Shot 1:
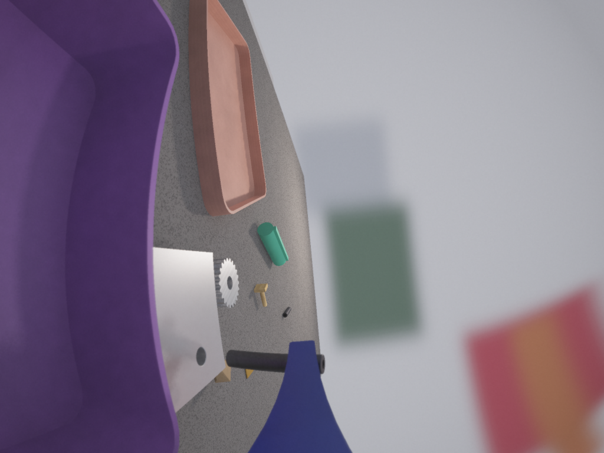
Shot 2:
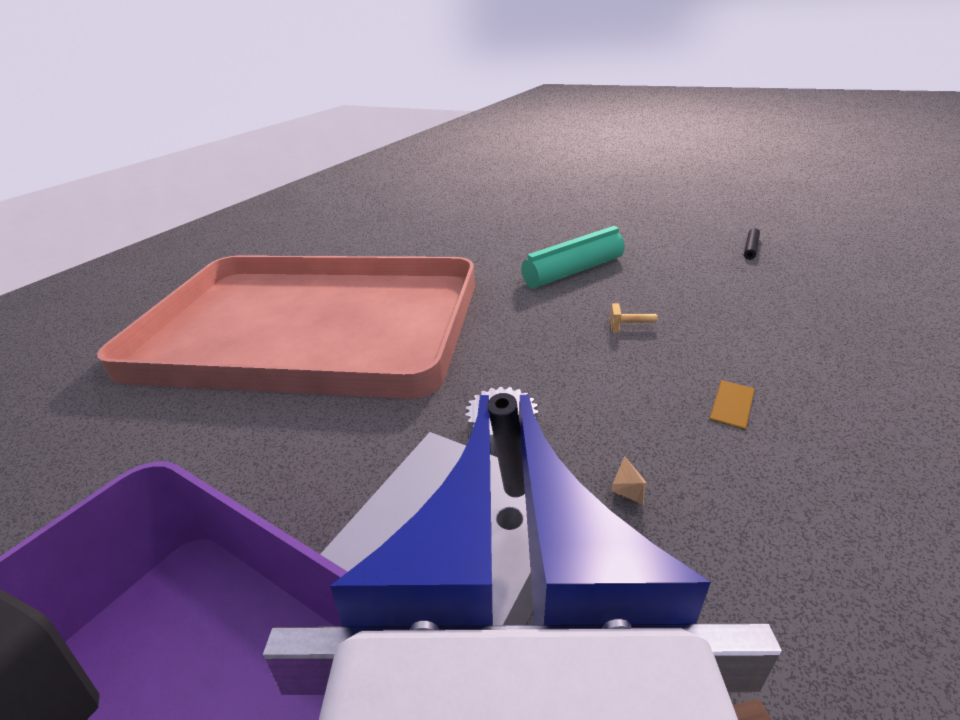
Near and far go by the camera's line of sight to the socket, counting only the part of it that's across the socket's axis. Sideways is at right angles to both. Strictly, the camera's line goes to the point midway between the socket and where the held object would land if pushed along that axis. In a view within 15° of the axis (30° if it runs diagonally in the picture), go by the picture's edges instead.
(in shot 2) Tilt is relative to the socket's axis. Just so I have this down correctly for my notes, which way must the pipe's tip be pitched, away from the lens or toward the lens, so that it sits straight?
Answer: Toward

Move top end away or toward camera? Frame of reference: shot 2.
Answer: away

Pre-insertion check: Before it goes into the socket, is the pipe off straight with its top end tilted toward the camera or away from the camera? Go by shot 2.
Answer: Its top end is tilted 8° toward the camera.

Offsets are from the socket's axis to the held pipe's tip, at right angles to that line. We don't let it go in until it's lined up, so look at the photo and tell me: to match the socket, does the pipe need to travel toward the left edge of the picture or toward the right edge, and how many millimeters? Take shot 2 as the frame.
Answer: Toward the left edge, 3 mm

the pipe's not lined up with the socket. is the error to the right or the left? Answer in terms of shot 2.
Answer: to the right

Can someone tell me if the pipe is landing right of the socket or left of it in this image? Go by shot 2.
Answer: It's landing right of it.

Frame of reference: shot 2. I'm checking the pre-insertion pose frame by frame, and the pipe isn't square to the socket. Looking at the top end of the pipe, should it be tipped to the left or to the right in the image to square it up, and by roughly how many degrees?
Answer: To the right, about 4°

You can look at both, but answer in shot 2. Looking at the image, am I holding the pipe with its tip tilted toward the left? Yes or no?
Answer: No

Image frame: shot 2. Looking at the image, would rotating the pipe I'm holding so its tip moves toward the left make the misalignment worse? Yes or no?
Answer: No

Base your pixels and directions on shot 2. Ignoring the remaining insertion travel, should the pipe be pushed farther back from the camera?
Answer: No.
